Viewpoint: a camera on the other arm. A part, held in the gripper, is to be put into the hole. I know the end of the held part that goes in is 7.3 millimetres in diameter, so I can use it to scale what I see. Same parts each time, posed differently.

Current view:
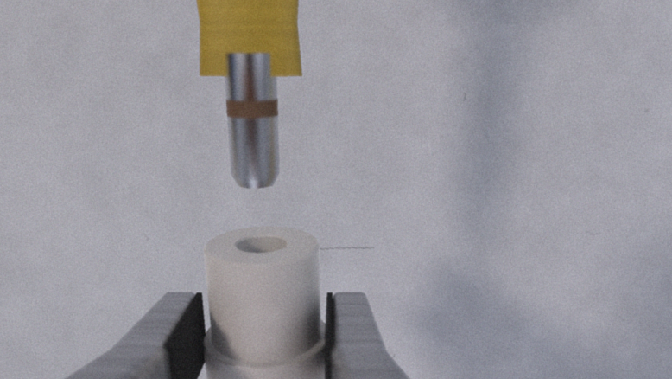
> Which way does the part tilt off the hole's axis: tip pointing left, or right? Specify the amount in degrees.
Left, 1 deg

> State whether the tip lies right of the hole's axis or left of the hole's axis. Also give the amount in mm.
Left, 0.5 mm

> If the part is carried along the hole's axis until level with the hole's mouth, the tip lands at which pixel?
x=259, y=248

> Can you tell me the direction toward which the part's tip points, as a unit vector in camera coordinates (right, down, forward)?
[0.00, 0.94, 0.34]

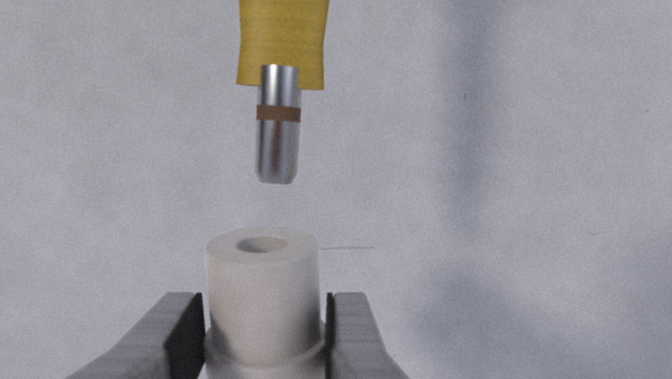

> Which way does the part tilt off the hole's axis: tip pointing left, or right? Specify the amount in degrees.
Left, 5 deg

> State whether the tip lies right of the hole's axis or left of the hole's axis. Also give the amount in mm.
Right, 2.7 mm

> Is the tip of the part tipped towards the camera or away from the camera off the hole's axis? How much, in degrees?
Towards, 8 deg

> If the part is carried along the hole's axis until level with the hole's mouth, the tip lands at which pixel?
x=277, y=229

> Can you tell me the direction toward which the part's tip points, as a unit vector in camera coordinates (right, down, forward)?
[-0.07, 0.98, 0.20]
